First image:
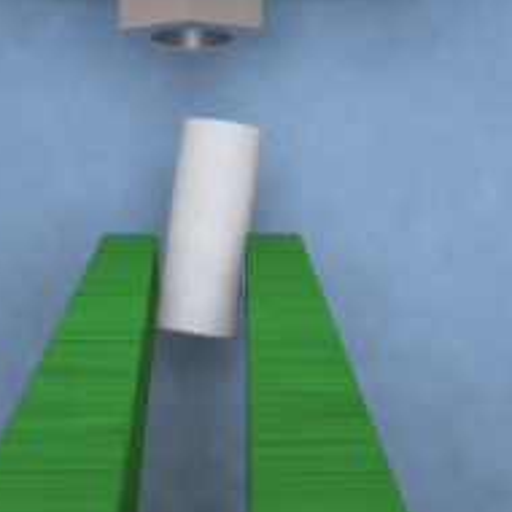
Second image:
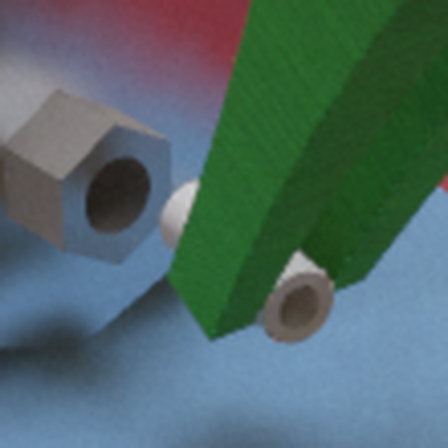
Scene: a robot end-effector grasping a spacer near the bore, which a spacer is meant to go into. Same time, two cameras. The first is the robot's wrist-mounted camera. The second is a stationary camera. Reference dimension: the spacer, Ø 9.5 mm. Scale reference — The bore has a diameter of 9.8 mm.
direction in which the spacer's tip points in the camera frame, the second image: [-0.48, -0.54, 0.69]
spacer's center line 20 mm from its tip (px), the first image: (198, 294)
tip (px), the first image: (222, 125)
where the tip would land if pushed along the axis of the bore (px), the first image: (222, 37)
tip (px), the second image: (194, 217)
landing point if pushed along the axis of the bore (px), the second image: (142, 186)
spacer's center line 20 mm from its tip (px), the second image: (280, 290)
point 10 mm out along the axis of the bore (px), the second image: (168, 225)
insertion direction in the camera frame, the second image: [-0.60, -0.47, 0.65]
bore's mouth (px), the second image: (117, 196)
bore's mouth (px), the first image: (192, 38)

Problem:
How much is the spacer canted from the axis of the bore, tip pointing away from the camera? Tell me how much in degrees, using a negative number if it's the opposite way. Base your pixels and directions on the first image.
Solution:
-1.8
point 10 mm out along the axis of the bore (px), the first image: (191, 122)

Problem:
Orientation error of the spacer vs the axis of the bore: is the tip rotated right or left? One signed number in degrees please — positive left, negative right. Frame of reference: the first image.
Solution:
-8.0

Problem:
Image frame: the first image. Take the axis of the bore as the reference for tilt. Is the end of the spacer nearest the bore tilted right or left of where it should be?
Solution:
right

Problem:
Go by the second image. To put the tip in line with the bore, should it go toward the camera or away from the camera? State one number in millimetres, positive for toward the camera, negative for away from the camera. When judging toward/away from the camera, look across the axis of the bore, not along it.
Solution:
3
